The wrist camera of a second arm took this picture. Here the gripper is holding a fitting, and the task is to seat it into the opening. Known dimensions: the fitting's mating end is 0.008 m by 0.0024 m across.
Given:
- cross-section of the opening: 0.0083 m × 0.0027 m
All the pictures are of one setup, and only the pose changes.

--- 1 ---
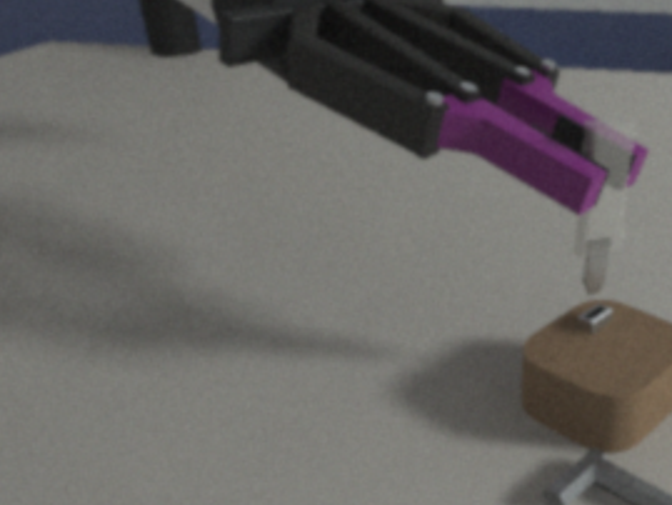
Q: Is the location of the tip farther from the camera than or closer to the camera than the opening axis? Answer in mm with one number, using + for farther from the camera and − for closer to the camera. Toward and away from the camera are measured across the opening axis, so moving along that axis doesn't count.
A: 0.7
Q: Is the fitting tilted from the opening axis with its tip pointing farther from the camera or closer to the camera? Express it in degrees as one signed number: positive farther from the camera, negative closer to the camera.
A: -2
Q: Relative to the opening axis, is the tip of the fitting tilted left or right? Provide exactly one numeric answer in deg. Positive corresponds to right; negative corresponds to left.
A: -1

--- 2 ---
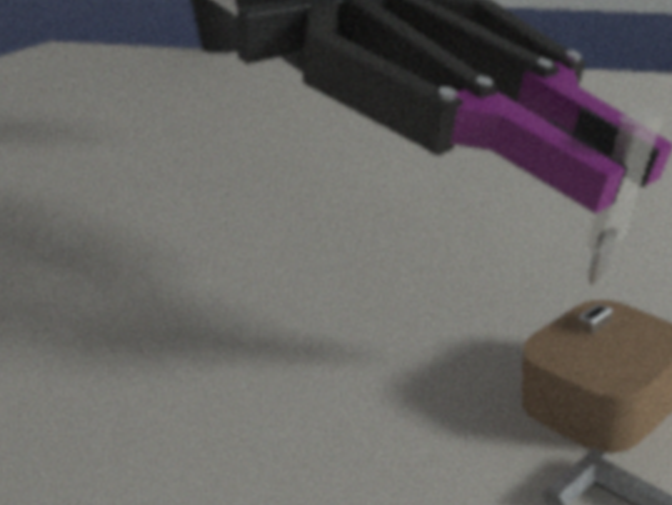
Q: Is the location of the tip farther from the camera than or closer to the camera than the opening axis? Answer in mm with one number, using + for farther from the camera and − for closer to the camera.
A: -1.7
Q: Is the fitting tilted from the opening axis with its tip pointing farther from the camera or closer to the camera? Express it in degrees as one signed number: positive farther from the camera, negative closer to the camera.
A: 4
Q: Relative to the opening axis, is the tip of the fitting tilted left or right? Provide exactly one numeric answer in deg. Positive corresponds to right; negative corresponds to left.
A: -10

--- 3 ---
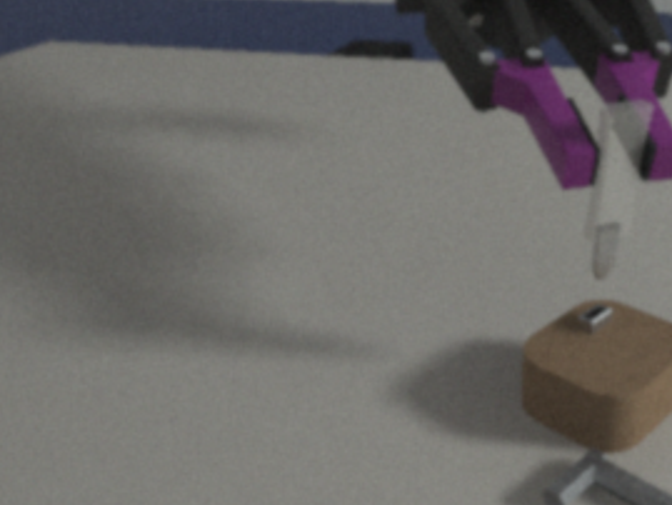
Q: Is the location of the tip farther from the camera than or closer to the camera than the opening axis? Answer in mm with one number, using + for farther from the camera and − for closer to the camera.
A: 1.0
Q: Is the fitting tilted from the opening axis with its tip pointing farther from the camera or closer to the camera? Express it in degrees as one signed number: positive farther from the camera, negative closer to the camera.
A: 0
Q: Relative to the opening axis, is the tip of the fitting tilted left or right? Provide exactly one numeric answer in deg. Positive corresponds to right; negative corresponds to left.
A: -4

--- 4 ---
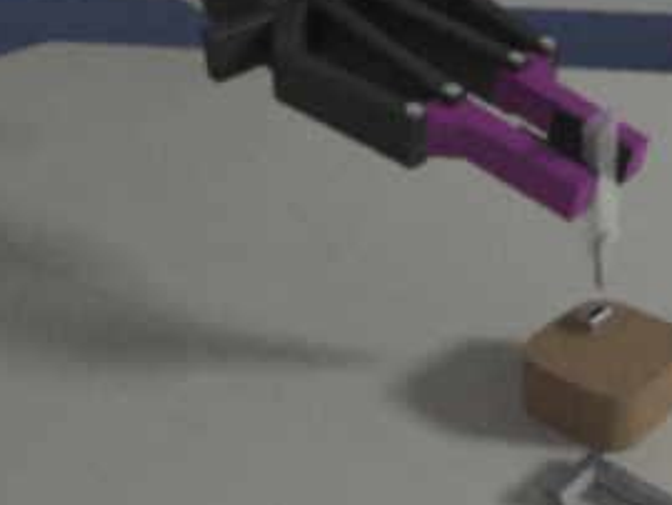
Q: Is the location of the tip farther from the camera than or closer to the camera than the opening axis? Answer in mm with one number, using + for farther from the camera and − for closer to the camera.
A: -3.2
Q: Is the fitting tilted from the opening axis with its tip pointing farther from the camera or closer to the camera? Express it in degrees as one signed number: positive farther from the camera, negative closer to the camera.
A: 7
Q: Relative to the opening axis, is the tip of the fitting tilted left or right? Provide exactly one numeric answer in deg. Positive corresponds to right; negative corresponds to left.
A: 4

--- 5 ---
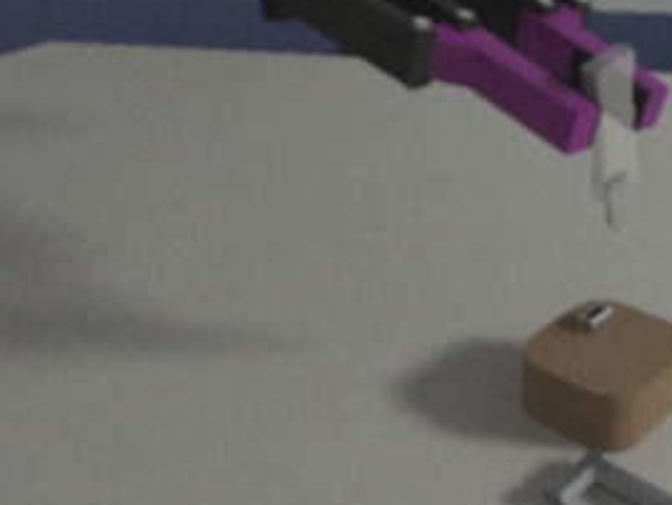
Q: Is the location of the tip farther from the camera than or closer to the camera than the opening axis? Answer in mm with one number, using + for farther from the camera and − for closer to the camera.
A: 1.0
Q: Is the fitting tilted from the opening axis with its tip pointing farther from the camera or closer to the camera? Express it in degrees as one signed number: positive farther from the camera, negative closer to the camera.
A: 13
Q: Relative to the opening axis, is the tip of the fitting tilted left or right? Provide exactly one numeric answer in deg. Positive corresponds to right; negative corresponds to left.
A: 7
